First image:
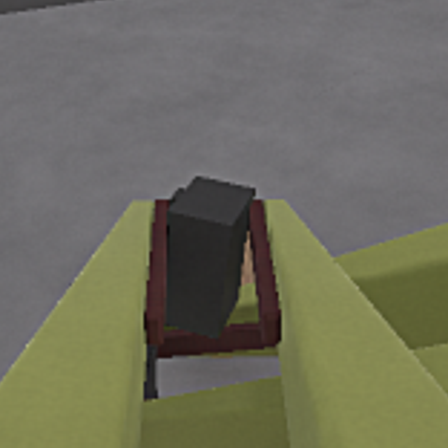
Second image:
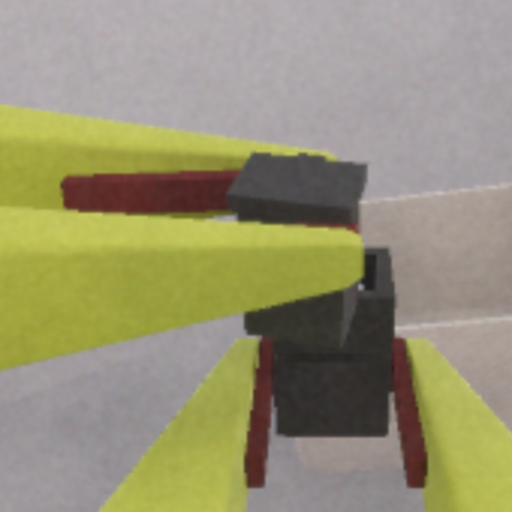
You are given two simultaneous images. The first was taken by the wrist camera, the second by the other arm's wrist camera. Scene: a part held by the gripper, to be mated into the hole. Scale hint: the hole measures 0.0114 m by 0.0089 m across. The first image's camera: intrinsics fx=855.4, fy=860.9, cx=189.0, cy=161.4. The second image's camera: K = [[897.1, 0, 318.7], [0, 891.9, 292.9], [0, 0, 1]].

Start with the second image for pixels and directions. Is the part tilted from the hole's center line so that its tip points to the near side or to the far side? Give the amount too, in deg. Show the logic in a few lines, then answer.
If it were straight, the part would be seen about 56° from end-on
It's seen about 51° from end-on
Its rear end leans 56 - 51 = 5° to the near side, so its tip points to the far side
Answer: 5° to the far side
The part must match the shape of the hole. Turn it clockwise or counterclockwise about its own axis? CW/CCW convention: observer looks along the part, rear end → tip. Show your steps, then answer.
Across its tip, its midline runs from [256, 313] to [350, 326]
Matched to the hole, that would run from [254, 319] to [351, 319]
So it's rolled about 13° clockwise
Answer: counterclockwise
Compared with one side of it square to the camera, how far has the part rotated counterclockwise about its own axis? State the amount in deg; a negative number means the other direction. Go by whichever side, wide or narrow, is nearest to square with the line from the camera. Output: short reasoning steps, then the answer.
Across its tip, its midline runs from [256, 313] to [350, 326]
Square to the camera, that would run from [254, 321] to [351, 318]
So it's rolled about 15° clockwise
Answer: -15
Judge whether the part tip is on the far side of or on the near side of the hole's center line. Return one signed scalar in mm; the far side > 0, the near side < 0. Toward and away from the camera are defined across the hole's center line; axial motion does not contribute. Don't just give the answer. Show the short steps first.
The second image: tip at [302, 319], hole at [333, 271]
The first image: tip at [201, 312], hole at [105, 309]
Let g be the gap along the axis, d the offset away from the second image's camera, and s the offset to the right in the second image
s ≈ -3.7 mm
In the second image it looks -5.5 mm out along the axis: 0.86 g + 0.51 d + 0.01 s = -5.5
In the first image it looks 13.9 mm across the axis (right is positive): -0.98 d + 0.21 s = 13.9
Solving: g = 2.5 mm, d = -15.0 mm
Answer: -15.0
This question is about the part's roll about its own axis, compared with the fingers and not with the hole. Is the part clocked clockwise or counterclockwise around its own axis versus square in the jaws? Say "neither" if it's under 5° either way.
clockwise
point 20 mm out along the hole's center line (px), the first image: [99, 190]
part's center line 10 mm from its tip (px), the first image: [207, 253]
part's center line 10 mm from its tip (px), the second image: [300, 247]
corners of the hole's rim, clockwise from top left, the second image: [290, 254], [375, 254], [378, 289], [287, 289]
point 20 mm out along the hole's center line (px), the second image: [334, 126]
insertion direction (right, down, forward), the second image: [0.00, 0.85, 0.53]
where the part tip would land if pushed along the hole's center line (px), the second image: [302, 337]
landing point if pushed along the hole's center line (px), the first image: [201, 327]
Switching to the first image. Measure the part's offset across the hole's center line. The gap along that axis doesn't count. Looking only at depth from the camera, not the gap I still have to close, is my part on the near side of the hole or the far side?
It's on the near side.
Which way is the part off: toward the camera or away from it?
Toward the camera, 5.9 mm.
